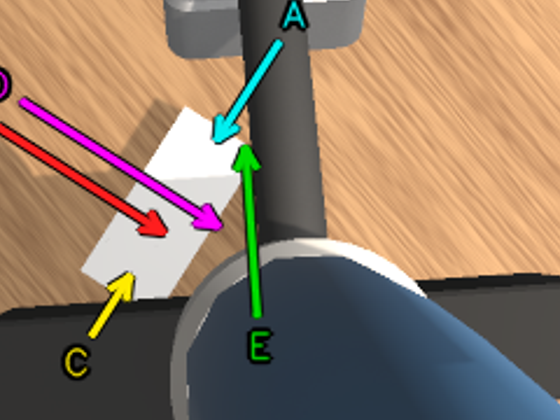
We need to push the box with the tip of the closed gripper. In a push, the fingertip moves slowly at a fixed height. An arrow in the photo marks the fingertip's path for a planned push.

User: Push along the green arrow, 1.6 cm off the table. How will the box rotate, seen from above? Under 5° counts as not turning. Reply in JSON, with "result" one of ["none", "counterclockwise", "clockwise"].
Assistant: {"result": "counterclockwise"}
